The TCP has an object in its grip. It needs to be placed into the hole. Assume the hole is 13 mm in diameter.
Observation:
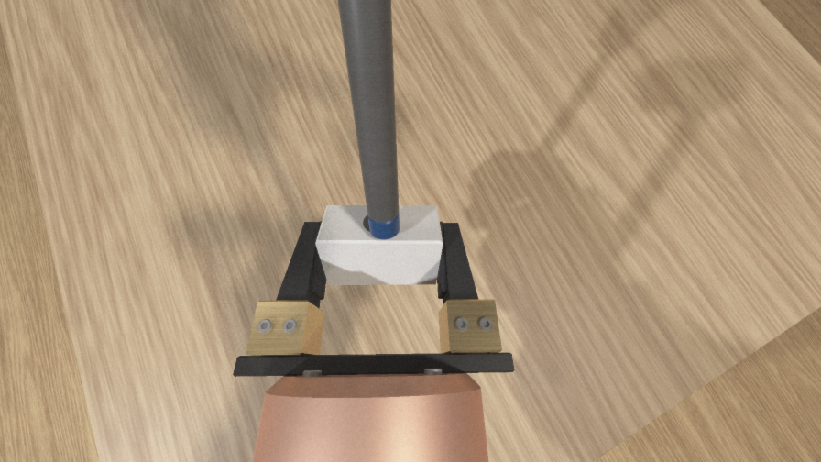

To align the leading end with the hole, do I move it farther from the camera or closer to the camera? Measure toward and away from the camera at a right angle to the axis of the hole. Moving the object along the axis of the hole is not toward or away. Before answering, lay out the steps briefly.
Leading end at (384, 231), hole at (379, 221)
Gap along the axis ≈ 1.7 mm
Pushed straight in, it lands at (385, 234)
Its miss has a component of 12.8 px closer to the camera
Scale that way ≈ 1.83 px/mm
Offset = 12.8 / 1.83 = 7.0 mm
So: Farther

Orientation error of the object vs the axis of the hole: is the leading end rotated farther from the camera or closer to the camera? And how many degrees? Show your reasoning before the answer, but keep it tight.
Leading end at (384, 231)
50 mm back along its center line: (371, 81)
If it were straight, that would be at (377, 83)
The difference has a component of 1.9 px farther from the camera
At about 1.35 px/mm, that's 1.9 / 1.35 = 1.4 mm
Its back end leans asin(1.4 / 50) = 2° that way, so its leading end points closer to the camera
So: 2° closer

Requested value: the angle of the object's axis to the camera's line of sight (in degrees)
47

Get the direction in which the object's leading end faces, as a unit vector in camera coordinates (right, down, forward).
[0.00, 0.73, 0.69]

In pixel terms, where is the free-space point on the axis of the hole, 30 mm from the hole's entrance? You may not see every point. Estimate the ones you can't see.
(375, 151)
